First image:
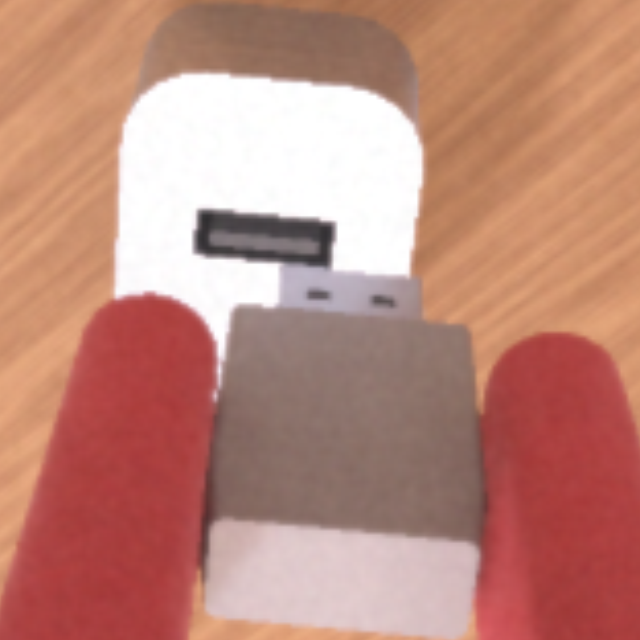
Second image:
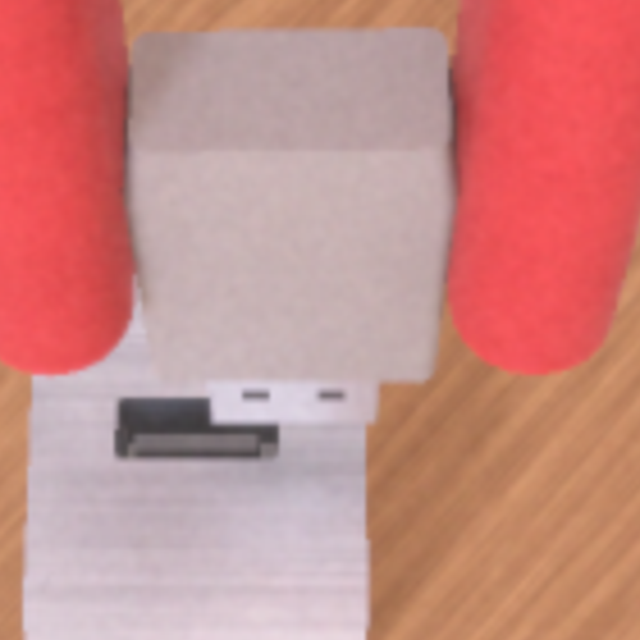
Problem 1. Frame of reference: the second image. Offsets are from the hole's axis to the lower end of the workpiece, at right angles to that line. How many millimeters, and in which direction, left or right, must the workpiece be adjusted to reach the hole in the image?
7.5 mm, left
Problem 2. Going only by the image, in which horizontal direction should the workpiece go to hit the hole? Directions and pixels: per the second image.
Leftward
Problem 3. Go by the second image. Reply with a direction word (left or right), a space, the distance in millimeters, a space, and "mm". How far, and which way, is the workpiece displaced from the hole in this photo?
right 7.5 mm
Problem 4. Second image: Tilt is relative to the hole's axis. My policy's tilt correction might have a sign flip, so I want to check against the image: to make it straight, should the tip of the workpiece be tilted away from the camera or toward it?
The tip should be tilted away from the camera.
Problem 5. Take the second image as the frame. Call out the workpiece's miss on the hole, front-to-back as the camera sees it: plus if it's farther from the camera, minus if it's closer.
-0.6 mm
